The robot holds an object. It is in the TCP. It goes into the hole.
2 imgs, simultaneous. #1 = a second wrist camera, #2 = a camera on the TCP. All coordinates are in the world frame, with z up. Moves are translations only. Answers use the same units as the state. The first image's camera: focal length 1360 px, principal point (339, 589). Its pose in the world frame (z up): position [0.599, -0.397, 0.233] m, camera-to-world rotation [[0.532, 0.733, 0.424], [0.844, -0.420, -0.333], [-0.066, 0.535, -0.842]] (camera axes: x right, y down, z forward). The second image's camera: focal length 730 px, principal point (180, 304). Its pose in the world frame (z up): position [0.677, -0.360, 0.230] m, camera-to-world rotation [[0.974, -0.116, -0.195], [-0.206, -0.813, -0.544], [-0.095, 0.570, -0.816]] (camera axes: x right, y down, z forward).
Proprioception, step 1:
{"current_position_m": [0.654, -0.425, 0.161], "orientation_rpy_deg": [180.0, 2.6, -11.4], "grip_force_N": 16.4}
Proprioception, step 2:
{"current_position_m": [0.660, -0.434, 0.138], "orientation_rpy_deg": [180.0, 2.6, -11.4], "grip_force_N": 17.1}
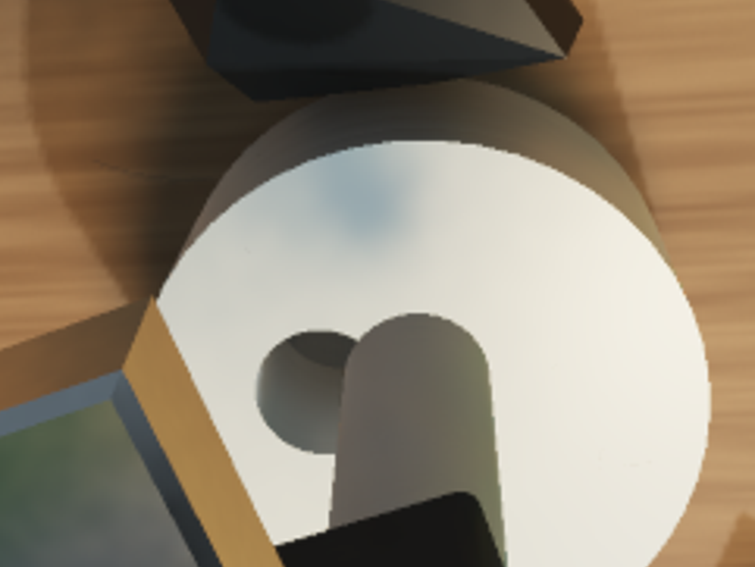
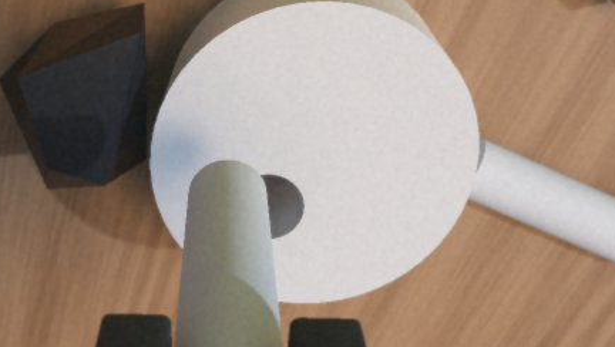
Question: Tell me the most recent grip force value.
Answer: 17.1 N
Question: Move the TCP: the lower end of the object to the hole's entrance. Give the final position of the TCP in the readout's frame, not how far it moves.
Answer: [0.667, -0.455, 0.105]
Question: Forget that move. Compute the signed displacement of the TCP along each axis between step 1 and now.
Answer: [0.006, -0.009, -0.023]
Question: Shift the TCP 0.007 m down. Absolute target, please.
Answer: [0.660, -0.434, 0.131]
